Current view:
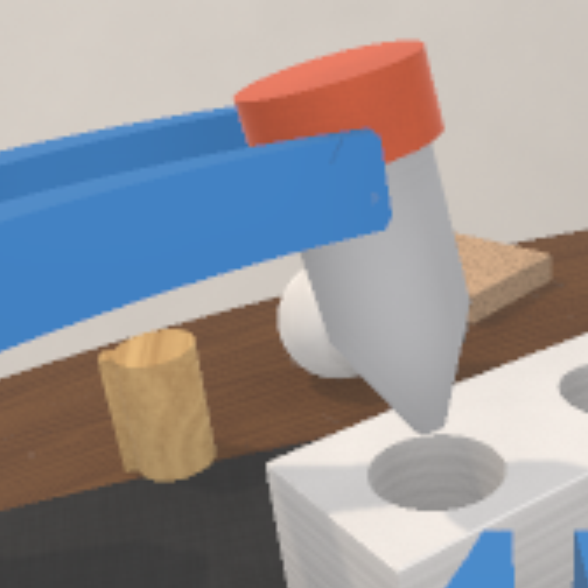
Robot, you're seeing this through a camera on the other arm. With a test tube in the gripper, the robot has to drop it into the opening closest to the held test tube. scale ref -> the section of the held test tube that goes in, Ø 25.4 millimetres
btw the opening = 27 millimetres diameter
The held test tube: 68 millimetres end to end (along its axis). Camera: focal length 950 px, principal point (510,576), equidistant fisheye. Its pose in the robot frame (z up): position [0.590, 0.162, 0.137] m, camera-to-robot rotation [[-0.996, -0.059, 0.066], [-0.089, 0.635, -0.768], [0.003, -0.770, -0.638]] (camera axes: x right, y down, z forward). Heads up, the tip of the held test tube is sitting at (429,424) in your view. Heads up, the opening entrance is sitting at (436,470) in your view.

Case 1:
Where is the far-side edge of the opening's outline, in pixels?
(434,434)
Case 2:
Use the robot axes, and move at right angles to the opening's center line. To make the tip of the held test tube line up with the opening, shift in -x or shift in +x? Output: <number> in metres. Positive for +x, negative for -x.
-0.0007
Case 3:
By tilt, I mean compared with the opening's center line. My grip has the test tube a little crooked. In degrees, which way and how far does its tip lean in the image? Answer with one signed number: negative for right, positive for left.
-11.3°
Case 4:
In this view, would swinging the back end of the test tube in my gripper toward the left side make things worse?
Yes
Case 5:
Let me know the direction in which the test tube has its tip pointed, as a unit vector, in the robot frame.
[-0.19, -0.06, -0.98]
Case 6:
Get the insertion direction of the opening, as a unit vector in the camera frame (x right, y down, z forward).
[0.00, 0.77, 0.64]
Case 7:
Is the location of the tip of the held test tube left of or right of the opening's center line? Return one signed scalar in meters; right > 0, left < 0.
-0.0009
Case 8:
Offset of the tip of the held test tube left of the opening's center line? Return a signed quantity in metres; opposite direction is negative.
0.0009
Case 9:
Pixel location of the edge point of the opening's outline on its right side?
(506,466)
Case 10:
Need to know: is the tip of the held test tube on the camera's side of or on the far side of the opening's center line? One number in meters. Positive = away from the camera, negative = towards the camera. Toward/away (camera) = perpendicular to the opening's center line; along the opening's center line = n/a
-0.0011
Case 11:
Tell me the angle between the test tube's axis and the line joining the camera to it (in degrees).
59.0
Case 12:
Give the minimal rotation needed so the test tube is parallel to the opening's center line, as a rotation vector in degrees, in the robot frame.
[3, -11, 0]
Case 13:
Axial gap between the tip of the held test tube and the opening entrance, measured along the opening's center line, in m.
0.0111 m
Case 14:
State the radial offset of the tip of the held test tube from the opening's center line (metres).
0.0014
